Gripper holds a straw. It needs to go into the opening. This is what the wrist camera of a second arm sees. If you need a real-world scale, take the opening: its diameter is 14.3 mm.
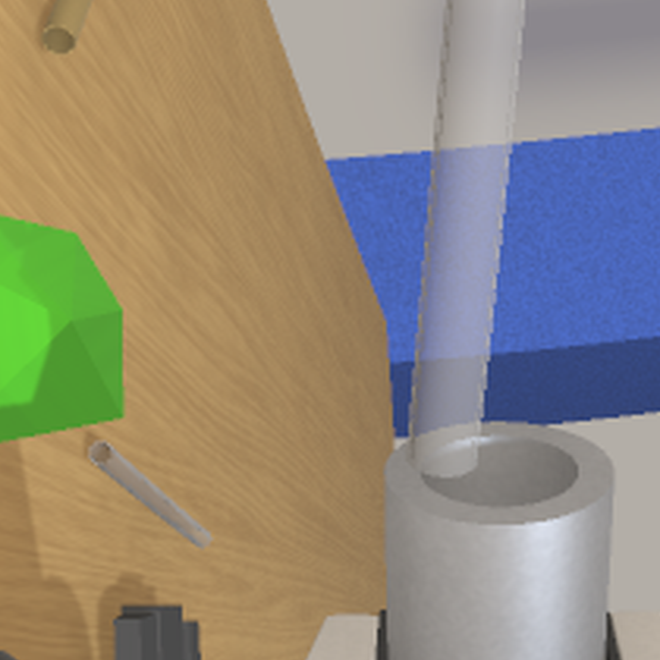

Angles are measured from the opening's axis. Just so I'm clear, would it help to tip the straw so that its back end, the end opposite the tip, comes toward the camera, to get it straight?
No
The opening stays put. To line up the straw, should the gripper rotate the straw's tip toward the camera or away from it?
Rotate the tip 5° toward the camera.
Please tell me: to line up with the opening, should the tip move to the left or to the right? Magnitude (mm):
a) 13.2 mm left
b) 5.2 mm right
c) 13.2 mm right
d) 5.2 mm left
b
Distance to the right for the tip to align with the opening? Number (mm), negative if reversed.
5.2
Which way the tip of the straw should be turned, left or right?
It should be turned to the right.
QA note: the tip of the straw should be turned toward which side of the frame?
Right
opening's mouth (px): (499,469)
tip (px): (441,458)
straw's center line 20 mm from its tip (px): (461,261)
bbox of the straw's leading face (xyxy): [406, 440, 476, 477]
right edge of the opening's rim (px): (578,468)
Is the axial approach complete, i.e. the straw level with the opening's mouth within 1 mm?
yes
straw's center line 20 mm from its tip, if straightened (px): (441,253)
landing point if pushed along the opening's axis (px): (441,466)
